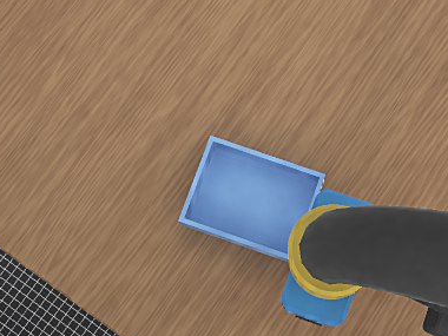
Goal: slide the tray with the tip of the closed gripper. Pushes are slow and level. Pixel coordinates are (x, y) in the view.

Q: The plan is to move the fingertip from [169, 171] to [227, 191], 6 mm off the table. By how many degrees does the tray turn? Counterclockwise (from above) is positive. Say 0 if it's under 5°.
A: 0
